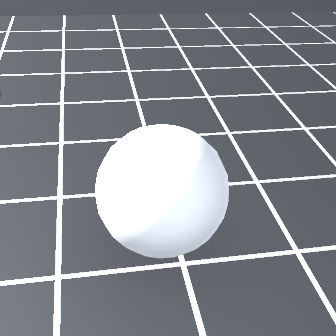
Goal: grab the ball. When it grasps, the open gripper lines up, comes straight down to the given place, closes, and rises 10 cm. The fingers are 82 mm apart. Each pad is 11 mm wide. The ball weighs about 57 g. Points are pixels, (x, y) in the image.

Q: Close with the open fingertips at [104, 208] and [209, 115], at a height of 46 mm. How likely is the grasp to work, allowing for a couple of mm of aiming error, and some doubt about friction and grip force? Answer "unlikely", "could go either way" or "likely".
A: could go either way
